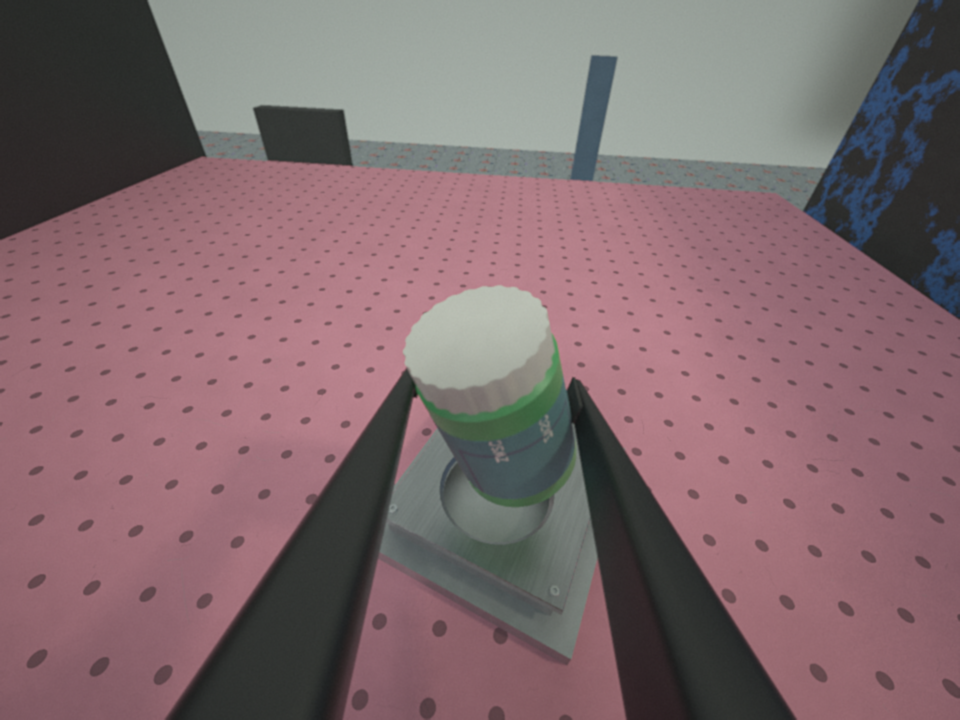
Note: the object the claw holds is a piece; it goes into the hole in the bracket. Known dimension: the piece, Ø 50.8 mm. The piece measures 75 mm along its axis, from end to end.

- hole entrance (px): (496, 487)
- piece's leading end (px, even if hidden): (519, 454)
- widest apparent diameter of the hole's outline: 108 px
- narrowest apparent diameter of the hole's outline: 95 px
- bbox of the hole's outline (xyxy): [443, 444, 550, 539]
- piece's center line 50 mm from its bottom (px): (492, 381)
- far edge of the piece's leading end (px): (522, 412)
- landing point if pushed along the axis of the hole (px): (512, 496)
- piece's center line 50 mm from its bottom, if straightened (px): (532, 371)
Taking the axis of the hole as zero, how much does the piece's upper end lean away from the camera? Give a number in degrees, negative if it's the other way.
-7
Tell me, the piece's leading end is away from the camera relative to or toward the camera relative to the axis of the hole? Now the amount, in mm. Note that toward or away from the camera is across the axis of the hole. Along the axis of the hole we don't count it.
toward, 4 mm
